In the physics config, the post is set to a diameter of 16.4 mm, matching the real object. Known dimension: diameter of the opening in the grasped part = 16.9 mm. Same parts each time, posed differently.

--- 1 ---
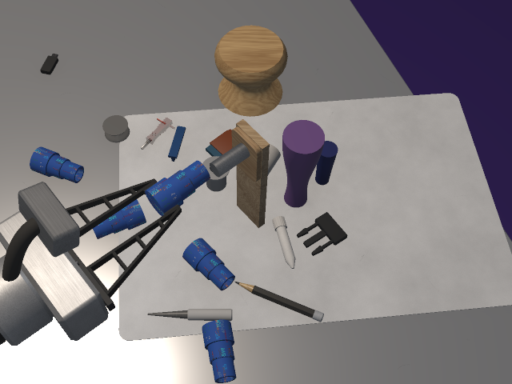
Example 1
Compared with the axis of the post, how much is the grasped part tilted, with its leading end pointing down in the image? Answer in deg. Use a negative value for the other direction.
-2

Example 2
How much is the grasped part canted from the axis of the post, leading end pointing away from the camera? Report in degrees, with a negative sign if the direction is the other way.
-2

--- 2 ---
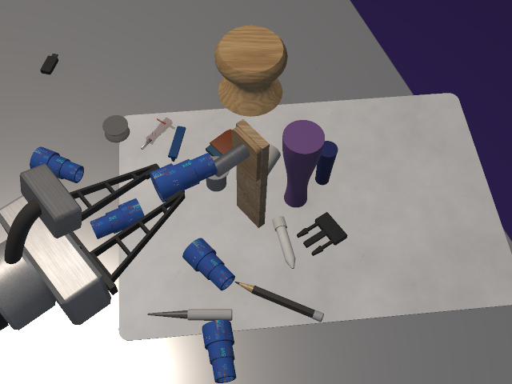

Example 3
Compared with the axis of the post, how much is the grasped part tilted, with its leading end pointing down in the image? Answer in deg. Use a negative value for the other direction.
10

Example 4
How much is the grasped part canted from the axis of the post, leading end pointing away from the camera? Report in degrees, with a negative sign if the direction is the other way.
-7

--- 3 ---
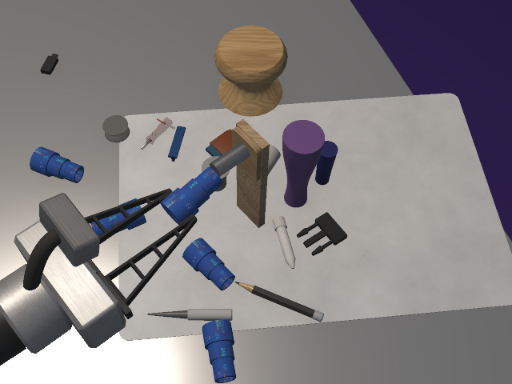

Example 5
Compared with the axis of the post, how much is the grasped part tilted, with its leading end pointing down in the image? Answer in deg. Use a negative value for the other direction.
-7

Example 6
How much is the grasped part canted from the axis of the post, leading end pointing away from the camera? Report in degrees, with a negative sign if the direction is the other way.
-6

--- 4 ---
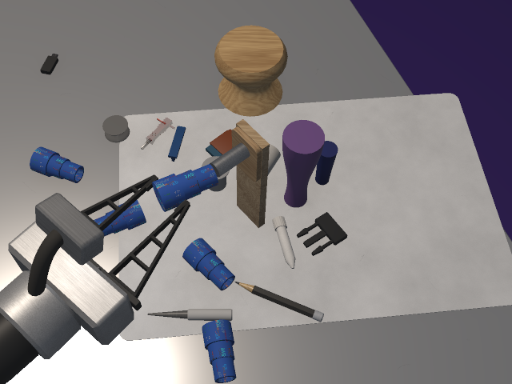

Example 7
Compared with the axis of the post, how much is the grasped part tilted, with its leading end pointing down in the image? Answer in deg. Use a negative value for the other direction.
11

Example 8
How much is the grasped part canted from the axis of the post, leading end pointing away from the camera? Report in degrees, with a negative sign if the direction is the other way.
-6

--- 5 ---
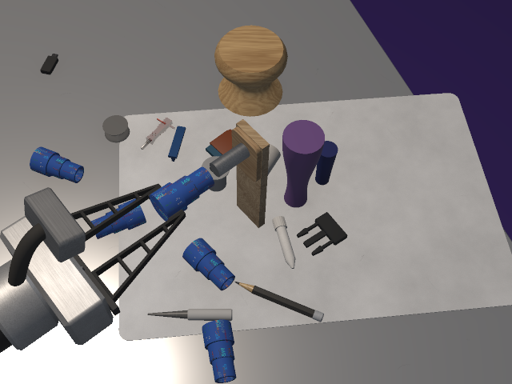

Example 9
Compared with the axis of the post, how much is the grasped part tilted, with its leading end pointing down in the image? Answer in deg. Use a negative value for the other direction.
0

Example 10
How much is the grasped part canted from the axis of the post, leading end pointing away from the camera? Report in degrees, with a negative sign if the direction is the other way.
1

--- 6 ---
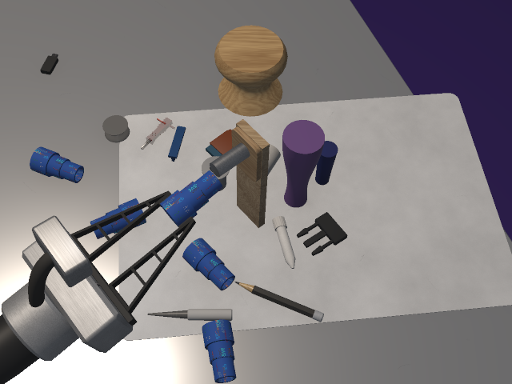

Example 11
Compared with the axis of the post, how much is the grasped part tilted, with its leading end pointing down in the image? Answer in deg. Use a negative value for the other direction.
-5

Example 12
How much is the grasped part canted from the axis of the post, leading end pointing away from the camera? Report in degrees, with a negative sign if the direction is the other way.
-10

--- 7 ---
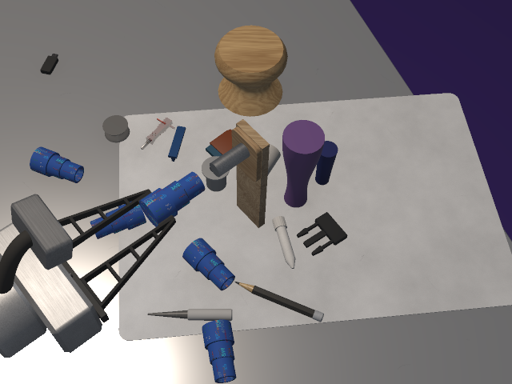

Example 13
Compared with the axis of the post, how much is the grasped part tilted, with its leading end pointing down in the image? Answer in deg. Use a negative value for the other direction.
0

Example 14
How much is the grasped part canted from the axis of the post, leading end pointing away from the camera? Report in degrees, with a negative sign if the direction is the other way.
0
